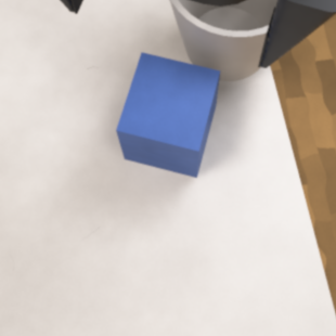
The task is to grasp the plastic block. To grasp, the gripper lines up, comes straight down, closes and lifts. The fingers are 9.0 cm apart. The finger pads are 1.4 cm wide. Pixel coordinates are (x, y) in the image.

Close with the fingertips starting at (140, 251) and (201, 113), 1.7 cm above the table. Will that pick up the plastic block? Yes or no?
No
